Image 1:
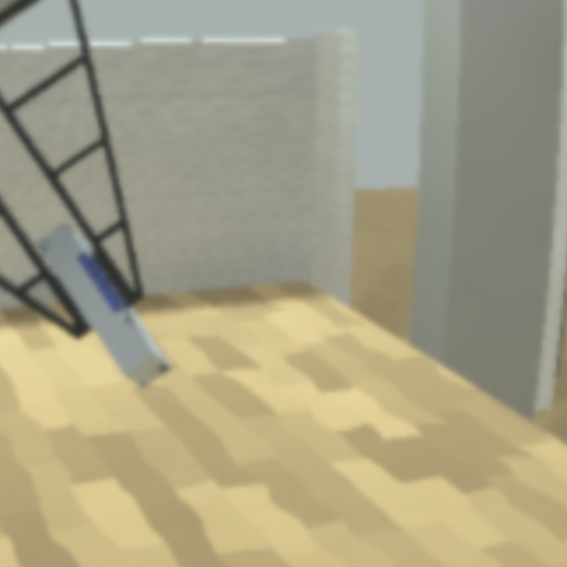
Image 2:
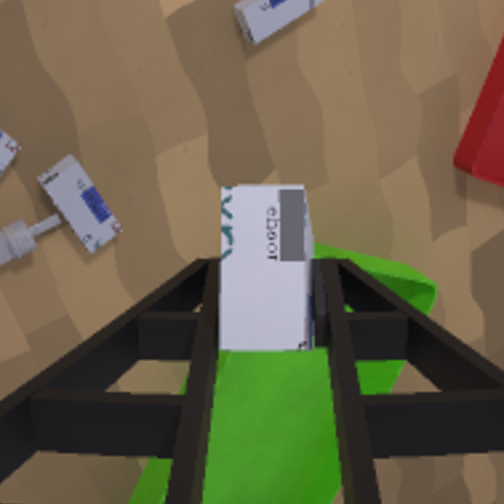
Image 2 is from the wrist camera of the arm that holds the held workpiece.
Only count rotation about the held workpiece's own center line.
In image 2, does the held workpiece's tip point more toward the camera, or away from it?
away
